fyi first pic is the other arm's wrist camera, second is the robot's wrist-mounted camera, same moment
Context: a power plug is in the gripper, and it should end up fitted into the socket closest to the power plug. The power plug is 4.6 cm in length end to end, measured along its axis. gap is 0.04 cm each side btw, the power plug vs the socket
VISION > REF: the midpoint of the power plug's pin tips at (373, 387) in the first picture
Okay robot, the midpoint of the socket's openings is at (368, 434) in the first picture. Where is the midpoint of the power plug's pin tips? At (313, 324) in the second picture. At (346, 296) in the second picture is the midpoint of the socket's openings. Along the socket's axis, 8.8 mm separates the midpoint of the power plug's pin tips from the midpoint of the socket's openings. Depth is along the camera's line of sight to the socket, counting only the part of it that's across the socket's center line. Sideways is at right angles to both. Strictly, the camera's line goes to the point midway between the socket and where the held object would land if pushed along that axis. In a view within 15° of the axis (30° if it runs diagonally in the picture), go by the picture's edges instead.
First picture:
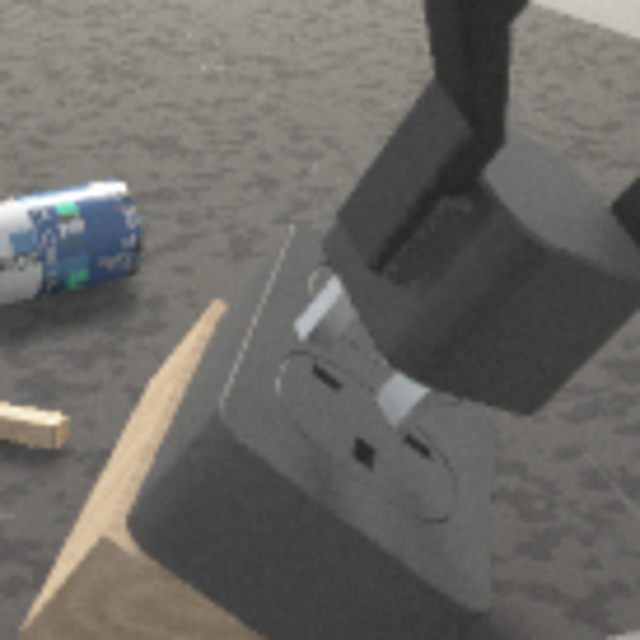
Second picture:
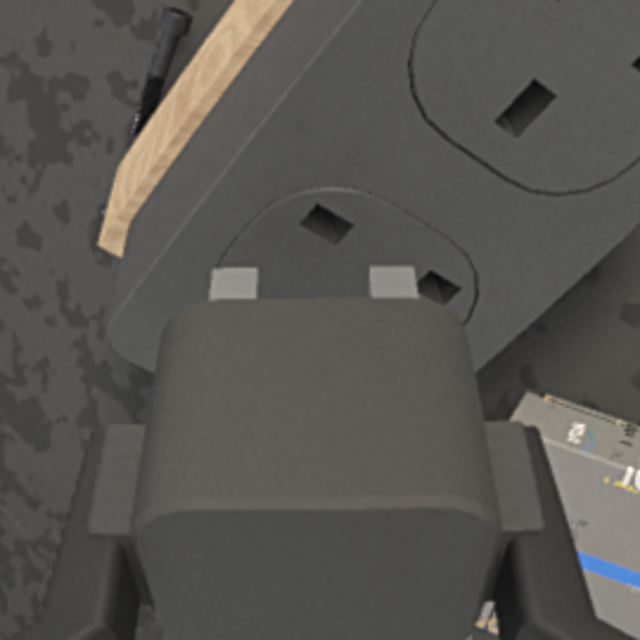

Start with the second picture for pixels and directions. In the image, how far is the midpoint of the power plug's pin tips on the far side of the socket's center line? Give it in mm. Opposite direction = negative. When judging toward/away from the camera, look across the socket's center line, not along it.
-2.5
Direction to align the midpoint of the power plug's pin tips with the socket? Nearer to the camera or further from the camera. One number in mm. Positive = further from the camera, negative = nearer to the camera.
2.5
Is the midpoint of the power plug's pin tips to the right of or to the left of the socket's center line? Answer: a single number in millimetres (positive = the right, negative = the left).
-5.4
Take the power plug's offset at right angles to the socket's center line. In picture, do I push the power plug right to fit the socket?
Yes
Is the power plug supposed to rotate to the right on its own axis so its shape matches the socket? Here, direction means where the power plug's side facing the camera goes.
yes
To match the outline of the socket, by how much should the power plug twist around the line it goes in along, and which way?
Clockwise, 37°.
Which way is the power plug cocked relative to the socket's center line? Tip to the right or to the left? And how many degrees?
right, 2°
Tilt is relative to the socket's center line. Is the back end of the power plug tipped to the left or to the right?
left
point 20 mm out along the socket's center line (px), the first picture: (439, 358)
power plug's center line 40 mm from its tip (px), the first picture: (521, 219)
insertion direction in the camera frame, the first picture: [-0.55, 0.65, 0.53]
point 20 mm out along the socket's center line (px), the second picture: (356, 387)
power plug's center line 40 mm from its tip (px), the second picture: (316, 555)
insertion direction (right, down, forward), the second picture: [-0.04, -0.62, 0.78]
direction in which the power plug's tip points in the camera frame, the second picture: [-0.01, -0.63, 0.77]
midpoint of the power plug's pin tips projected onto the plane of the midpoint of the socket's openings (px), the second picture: (311, 287)
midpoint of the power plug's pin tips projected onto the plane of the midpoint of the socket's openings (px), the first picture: (343, 420)
